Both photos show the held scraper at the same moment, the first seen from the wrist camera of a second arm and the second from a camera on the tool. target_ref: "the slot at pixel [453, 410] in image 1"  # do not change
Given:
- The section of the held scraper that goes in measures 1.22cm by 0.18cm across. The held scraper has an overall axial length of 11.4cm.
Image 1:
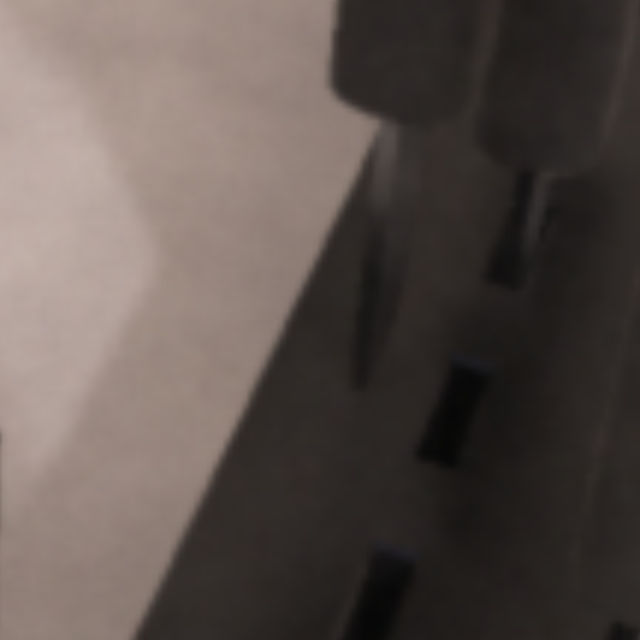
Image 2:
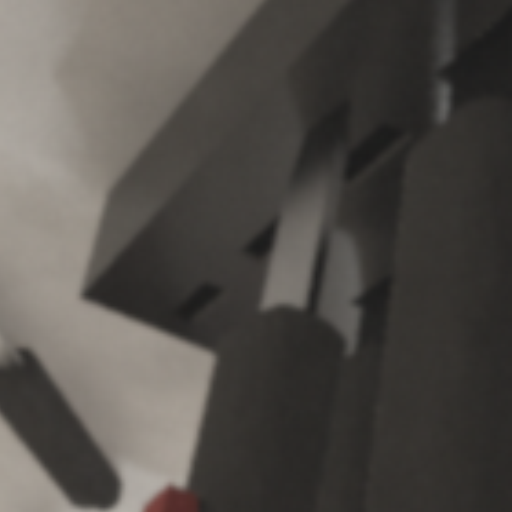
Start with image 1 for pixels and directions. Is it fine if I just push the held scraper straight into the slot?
Not yet. Move the held scraper 8.3 mm to the right and 5.2 mm nearer to the camera. Then slide it straight in.
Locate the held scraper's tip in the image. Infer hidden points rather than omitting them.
[374, 355]
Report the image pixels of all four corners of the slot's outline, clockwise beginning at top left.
[453, 357], [492, 368], [454, 465], [414, 453]
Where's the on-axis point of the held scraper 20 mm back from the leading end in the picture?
[394, 200]
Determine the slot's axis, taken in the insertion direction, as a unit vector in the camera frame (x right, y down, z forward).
[-0.05, 0.77, 0.63]
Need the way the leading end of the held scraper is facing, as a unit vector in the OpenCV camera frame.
[-0.03, 0.76, 0.65]
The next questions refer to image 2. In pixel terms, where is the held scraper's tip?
[326, 119]
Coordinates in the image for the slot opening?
[365, 157]
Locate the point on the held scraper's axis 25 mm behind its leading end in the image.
[296, 268]
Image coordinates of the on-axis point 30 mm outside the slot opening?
[340, 334]
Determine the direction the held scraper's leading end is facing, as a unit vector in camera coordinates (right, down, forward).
[0.24, -0.86, 0.46]
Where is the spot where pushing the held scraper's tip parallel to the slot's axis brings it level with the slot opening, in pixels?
[327, 117]
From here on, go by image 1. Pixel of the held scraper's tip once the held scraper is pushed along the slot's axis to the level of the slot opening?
[374, 358]
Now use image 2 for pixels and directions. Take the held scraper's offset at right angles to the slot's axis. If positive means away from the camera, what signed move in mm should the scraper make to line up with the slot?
+7.6 mm
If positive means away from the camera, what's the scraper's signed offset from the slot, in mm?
-7.6 mm
